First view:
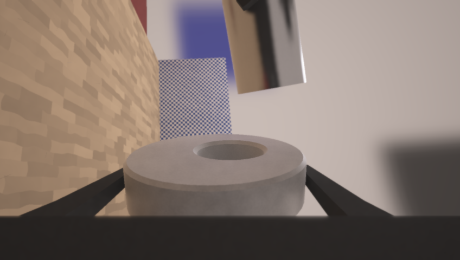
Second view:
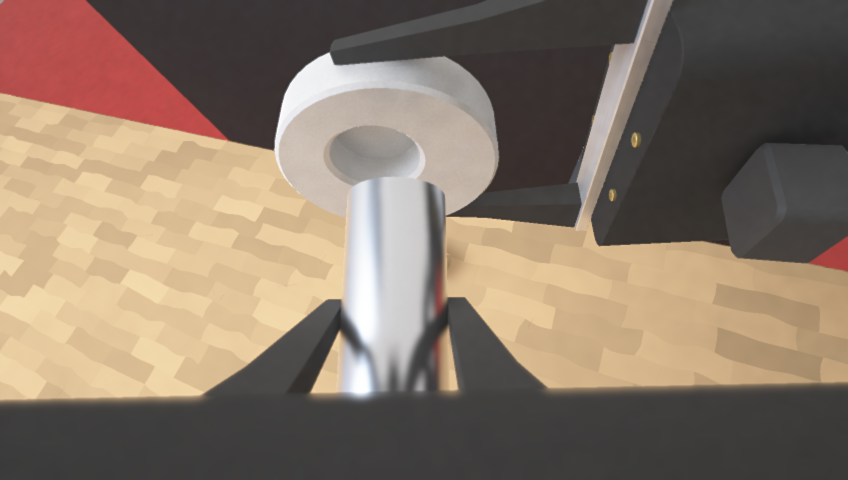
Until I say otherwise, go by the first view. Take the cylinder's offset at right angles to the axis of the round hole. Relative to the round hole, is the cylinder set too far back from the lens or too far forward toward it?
Too far forward toward the lens, 12.0 mm.

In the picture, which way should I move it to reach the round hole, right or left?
left

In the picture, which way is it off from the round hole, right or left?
right

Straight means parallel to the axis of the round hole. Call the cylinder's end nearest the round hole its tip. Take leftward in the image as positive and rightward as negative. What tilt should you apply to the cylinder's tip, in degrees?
9.9°
